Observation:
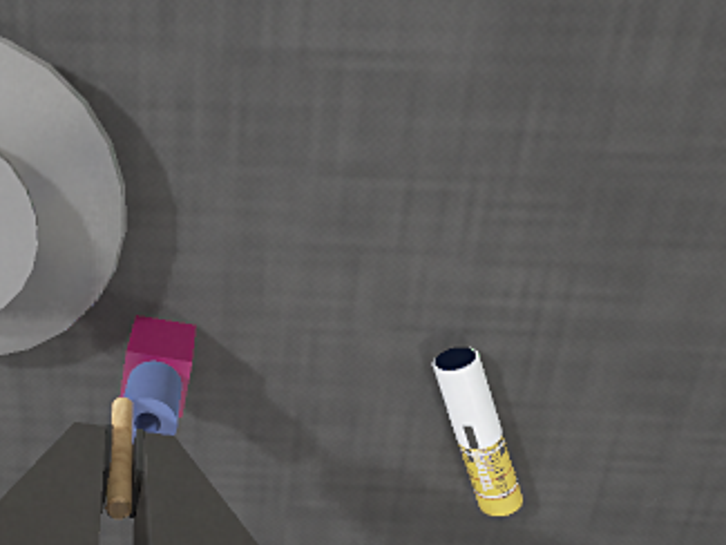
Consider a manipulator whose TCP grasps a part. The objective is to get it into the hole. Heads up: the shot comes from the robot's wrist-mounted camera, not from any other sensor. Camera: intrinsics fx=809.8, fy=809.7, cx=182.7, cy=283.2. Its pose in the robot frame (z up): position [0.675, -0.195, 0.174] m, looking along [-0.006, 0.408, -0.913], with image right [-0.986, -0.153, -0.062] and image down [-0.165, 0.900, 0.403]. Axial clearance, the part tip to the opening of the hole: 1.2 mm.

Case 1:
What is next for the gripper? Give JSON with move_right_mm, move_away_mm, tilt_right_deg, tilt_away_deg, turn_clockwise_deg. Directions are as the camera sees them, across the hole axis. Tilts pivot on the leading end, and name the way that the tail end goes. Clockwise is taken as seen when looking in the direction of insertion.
{"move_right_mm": 5.7, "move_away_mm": 4.0, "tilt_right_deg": -5, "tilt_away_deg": 6, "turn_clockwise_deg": 0}

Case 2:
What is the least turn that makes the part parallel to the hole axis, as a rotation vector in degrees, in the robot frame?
[-6, 6, 0]

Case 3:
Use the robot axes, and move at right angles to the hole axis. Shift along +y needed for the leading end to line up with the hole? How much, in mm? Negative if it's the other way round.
4.3
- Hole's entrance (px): (147, 423)
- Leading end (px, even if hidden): (123, 405)
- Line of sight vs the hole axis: 34°
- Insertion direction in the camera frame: [0.06, -0.40, 0.91]
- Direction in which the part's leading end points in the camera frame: [-0.05, -0.32, 0.95]
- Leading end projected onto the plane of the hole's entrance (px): (123, 402)
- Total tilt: 8°
